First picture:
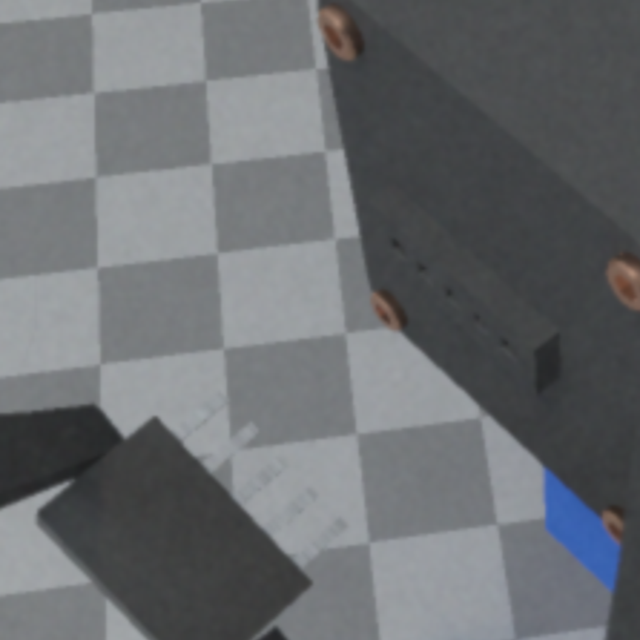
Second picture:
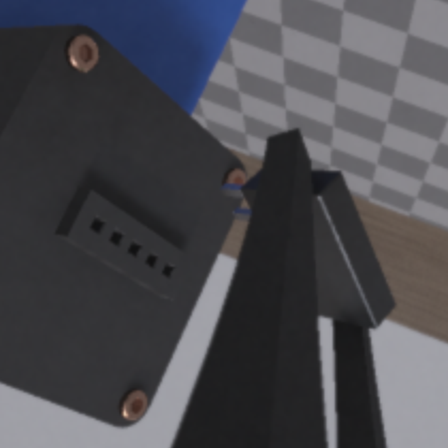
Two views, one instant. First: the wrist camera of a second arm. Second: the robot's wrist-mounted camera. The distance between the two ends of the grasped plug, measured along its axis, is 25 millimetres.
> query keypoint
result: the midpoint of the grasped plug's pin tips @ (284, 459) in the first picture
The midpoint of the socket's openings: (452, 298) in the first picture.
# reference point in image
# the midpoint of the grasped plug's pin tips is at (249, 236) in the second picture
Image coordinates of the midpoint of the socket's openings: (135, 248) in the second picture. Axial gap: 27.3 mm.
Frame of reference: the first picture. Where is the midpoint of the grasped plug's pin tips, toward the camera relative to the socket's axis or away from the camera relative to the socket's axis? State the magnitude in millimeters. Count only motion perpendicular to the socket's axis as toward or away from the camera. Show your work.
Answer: The first picture: leading end at (284, 459), socket at (452, 298)
The second picture: leading end at (249, 236), socket at (135, 248)
Let g be the gap along the axis, d the offset away from the first picture's camera, and s the offset downward in the first picture
s ≈ 3.8 mm
In the first picture it looks 27.4 mm out along the axis: 0.94 g + 0.35 d = 27.4
In the second picture it looks -6.5 mm across the axis (down is positive): -0.69 d - 0.72 s = -6.5
Solving: g = 27.1 mm, d = 5.5 mm
=> 5.5 mm away

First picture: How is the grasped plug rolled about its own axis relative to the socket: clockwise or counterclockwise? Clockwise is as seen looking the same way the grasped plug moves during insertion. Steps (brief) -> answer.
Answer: Across its leading end, its midline runs from (220, 391) to (347, 527)
Matched to the socket, that would run from (221, 408) to (348, 513)
So it's rolled about 25° clockwise
=> Clockwise

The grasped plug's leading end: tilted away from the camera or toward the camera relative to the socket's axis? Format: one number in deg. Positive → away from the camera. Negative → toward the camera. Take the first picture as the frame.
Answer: 3

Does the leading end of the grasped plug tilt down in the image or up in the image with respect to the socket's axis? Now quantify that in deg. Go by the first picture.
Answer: 4° up
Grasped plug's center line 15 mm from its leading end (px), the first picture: (187, 542)
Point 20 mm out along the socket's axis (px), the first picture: (321, 392)
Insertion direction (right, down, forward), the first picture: [0.72, -0.59, 0.37]
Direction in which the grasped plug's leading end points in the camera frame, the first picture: [0.65, -0.64, 0.40]
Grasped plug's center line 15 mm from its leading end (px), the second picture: (311, 246)
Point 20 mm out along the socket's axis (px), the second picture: (206, 265)
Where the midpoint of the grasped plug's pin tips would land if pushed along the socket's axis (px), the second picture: (148, 217)
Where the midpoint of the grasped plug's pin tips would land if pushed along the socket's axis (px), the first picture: (458, 332)

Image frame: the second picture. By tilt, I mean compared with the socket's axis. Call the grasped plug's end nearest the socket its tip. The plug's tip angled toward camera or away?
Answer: away

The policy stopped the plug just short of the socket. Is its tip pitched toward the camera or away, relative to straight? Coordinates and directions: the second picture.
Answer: Its tip is pitched away from the camera.
